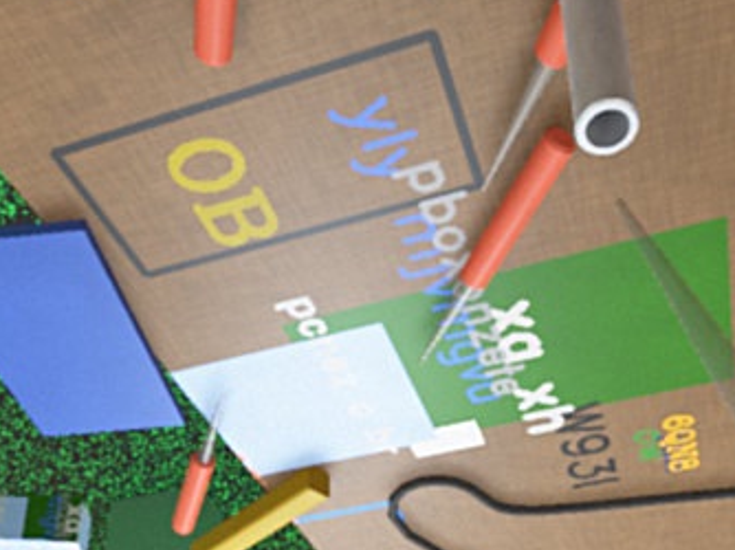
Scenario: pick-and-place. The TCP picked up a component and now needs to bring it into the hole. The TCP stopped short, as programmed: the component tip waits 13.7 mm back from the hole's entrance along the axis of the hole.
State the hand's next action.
Swing the component's back end 20.4 degrees to the left and 7.3 degrees toward the viewer, pivoting on its tip. Move the component 0.5 mm toward the viewer. Then push it straight in.
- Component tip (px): (618, 201)
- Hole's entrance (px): (607, 129)
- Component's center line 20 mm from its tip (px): (686, 305)
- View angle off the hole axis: 40.3 degrees
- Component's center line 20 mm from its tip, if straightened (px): (632, 312)
